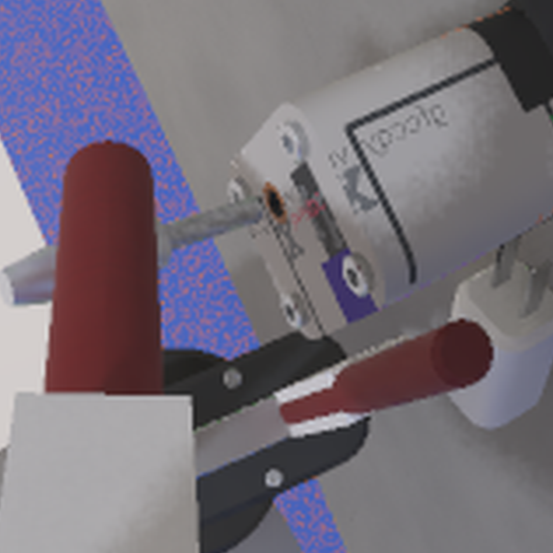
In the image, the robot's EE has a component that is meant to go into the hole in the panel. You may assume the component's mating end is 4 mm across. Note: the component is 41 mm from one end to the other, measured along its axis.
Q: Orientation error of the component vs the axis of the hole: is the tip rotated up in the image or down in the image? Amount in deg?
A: down, 4°
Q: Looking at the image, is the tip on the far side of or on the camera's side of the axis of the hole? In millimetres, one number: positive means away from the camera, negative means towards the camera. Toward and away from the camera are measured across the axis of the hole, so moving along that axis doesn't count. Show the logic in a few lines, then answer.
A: Tip at (257, 208), hole at (275, 203)
Gap along the axis ≈ 3.0 mm
Pushed straight in, it lands at (274, 200)
Its miss has a component of 0.8 px towards the camera
Scale that way ≈ 2.55 px/mm
Offset = 0.8 / 2.55 = 0.3 mm
Answer: -0.3
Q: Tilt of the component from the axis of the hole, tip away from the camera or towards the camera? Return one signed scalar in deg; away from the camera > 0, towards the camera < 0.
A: 11
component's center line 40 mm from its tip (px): (15, 285)
